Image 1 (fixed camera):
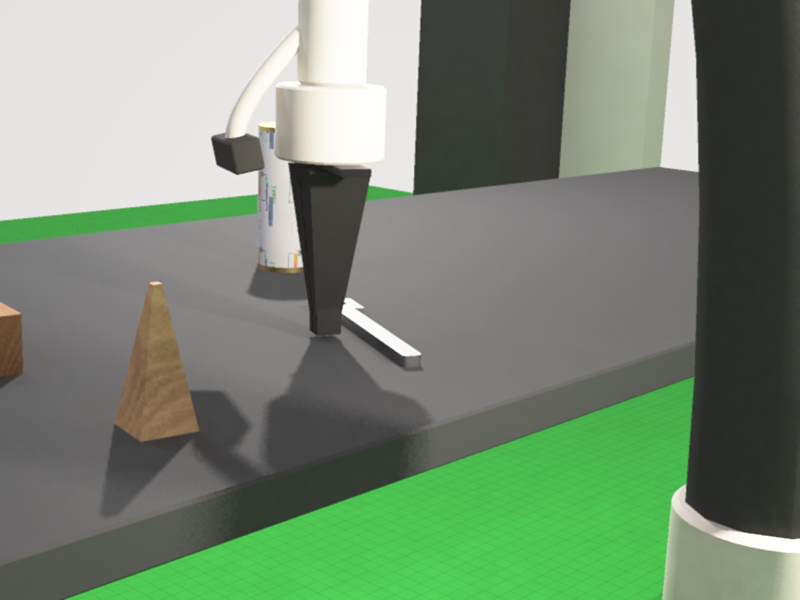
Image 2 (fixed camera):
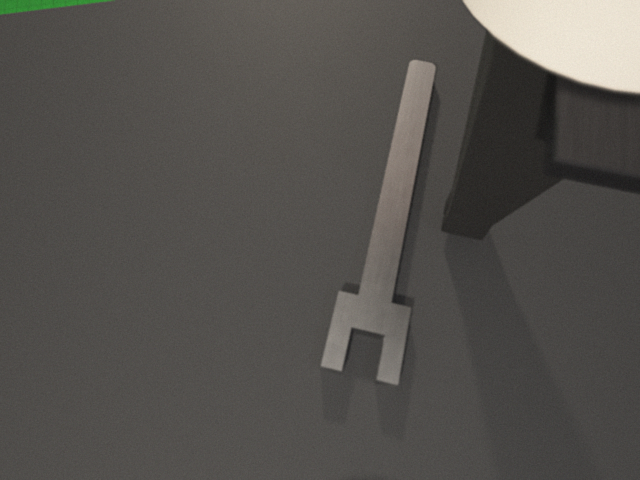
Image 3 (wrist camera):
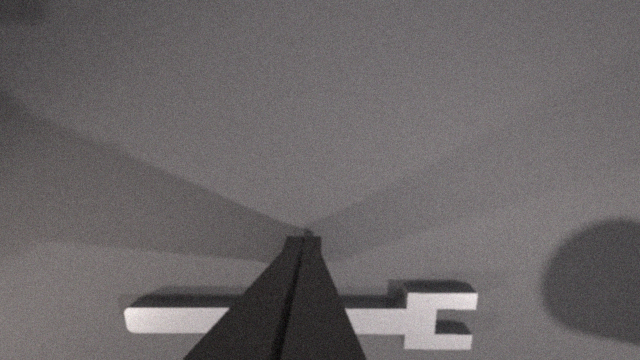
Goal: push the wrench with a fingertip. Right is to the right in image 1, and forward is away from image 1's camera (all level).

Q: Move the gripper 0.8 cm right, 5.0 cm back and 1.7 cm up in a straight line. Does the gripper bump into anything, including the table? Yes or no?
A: No
